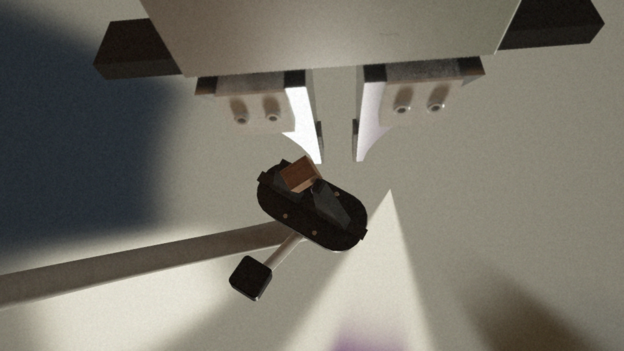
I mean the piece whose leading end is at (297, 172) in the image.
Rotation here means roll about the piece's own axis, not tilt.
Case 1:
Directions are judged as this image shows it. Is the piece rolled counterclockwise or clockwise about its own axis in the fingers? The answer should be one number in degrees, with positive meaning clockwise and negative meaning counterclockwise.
30

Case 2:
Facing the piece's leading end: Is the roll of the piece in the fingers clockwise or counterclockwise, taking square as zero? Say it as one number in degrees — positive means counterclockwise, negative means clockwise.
-30

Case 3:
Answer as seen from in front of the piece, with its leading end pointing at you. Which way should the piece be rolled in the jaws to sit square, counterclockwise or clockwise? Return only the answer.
Counterclockwise
